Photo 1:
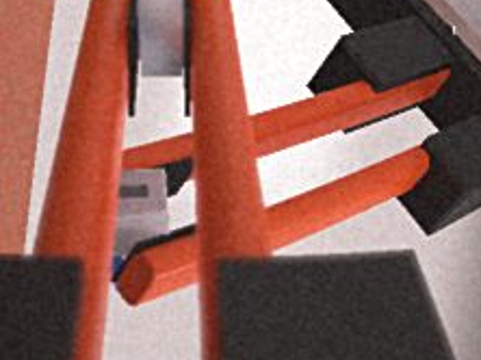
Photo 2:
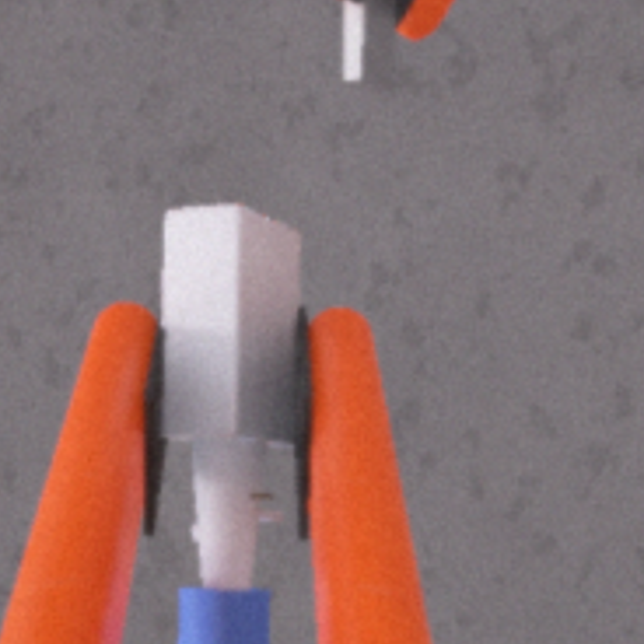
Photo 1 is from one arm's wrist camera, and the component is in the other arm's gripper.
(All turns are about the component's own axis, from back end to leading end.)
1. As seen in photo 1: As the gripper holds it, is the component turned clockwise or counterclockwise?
clockwise

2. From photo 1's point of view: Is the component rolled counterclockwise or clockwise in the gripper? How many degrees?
clockwise, 28°

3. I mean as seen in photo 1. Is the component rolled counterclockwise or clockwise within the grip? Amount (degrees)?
clockwise, 28°
